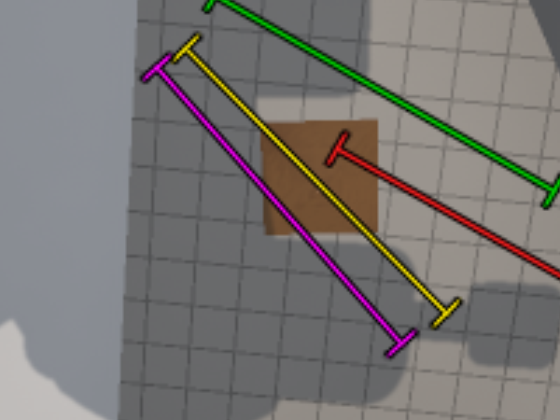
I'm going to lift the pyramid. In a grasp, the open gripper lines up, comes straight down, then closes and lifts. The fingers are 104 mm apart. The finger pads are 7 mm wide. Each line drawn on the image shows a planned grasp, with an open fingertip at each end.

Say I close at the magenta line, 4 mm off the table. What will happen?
It slips out of the fingers as they lift.
